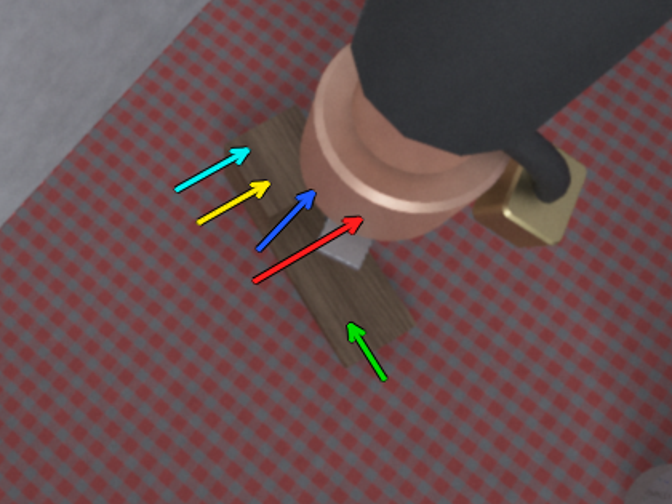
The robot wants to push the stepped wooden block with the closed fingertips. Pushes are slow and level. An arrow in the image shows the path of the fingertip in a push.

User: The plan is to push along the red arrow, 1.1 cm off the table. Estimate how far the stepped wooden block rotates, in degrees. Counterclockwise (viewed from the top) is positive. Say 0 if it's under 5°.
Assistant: 32
